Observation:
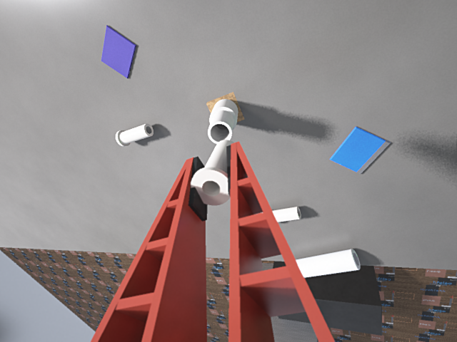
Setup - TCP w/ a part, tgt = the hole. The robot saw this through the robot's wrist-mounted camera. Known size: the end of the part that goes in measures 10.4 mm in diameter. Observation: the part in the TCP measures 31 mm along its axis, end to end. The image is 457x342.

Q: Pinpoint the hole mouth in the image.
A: (219, 133)
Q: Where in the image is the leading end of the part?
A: (226, 150)
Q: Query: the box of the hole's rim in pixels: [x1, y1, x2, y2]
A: [210, 123, 229, 142]
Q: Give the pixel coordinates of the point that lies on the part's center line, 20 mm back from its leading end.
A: (217, 172)
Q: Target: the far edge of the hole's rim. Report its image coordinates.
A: (217, 141)
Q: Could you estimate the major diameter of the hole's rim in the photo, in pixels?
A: 20 px
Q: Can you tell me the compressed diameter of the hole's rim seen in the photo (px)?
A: 18 px
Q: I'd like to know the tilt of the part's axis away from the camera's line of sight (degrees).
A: 26°
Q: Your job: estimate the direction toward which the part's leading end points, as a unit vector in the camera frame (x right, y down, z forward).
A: [0.17, -0.49, 0.86]
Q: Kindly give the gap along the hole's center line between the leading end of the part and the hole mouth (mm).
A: 30 mm
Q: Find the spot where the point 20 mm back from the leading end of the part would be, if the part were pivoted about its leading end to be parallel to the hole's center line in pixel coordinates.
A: (223, 173)
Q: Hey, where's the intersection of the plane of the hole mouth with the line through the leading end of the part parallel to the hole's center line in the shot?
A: (230, 127)
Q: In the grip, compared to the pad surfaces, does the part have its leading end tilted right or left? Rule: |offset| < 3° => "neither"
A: Right
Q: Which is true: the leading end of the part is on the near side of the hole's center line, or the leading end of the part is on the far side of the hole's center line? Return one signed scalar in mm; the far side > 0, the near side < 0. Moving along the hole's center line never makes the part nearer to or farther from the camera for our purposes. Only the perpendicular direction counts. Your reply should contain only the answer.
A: -5
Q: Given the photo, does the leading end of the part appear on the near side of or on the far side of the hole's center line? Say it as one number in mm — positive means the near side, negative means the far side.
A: 5
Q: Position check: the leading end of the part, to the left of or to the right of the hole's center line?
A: Right
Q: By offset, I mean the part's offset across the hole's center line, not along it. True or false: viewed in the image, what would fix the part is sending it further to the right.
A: False
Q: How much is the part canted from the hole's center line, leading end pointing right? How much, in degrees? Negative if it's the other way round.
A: 6
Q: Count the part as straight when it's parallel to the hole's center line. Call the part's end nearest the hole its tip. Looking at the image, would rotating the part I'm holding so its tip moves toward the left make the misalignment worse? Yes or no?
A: No
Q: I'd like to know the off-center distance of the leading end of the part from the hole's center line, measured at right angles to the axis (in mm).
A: 7 mm
